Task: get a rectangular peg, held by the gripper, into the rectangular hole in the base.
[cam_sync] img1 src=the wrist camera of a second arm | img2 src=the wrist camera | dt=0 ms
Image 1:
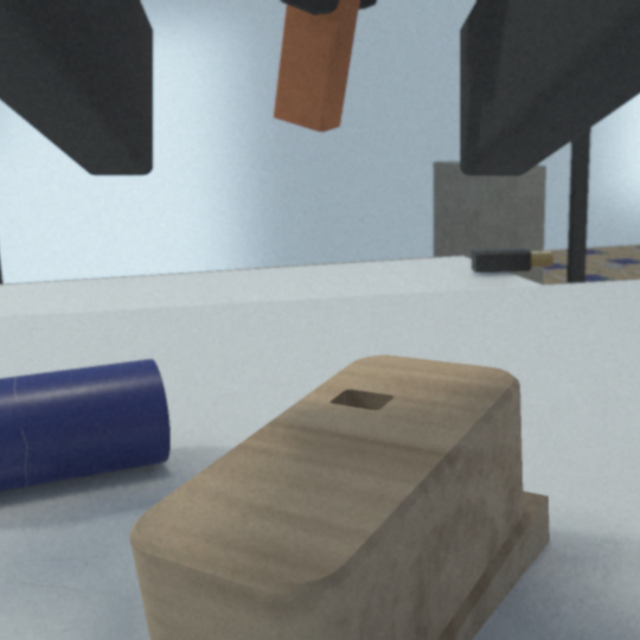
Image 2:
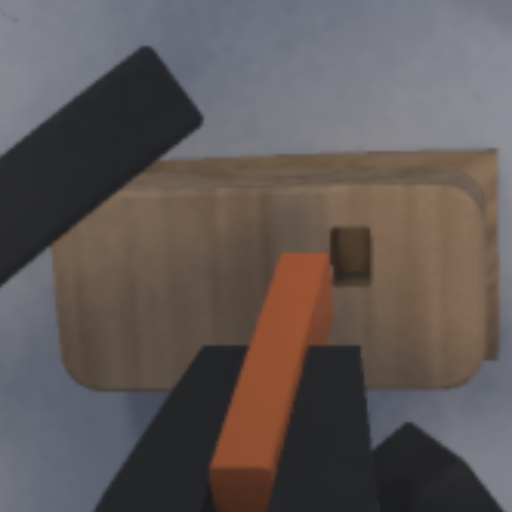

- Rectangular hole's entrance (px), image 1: [361, 399]
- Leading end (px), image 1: [306, 121]
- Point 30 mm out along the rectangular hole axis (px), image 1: [344, 215]
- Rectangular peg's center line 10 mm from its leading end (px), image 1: [316, 51]
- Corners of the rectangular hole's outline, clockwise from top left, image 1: [327, 402], [346, 388], [396, 395], [378, 411]
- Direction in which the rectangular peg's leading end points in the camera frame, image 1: [-0.12, 0.86, 0.49]
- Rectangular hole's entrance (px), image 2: [350, 257]
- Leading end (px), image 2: [306, 286]
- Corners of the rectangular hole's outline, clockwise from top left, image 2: [329, 226], [370, 226], [372, 287], [331, 287]
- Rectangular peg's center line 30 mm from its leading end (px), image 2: [263, 442]
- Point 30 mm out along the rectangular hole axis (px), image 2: [325, 301]
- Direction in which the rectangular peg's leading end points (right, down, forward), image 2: [0.00, -0.54, 0.84]
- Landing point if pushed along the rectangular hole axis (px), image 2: [348, 224]
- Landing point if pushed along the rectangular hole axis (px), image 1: [335, 395]

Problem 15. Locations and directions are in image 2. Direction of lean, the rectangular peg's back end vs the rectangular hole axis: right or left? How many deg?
Left, 1°

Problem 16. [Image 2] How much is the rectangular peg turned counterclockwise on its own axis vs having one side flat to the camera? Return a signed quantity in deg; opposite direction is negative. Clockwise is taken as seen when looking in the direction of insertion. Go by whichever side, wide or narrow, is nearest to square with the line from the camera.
19

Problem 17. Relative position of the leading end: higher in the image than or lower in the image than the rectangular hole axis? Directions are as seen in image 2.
Higher

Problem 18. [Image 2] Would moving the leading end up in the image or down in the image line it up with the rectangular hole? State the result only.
Down

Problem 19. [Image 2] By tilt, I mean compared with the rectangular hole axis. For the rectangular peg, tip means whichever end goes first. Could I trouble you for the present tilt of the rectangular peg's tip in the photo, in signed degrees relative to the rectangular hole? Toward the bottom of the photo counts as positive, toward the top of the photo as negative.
-17°

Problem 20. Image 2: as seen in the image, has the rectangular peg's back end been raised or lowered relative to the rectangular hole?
it's been lowered.

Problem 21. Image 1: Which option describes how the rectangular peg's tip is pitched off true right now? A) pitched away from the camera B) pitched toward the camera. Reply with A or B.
A

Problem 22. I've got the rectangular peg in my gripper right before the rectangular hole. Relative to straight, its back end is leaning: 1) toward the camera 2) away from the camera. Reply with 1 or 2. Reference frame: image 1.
1
